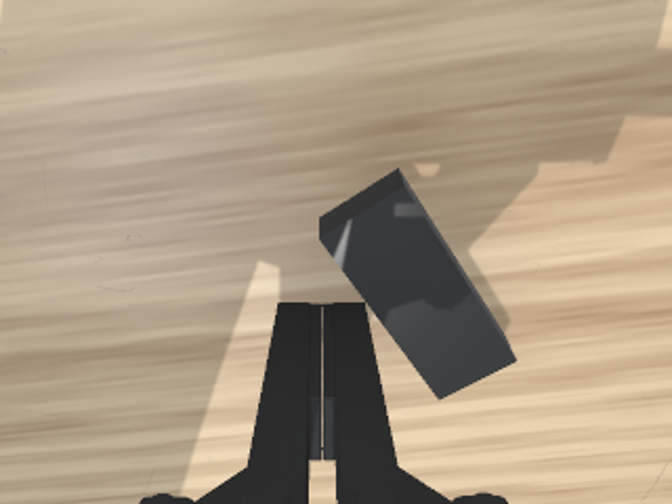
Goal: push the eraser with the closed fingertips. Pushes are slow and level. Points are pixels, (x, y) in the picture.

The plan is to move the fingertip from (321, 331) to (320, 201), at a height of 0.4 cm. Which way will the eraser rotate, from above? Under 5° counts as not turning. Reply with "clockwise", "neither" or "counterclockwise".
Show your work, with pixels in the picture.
In the picture, it goes mostly up.
The center of mass is at (419, 290).
The push's line passes left of the center of mass.
Pushing up, left of the center of mass, turns it clockwise.
Answer: clockwise
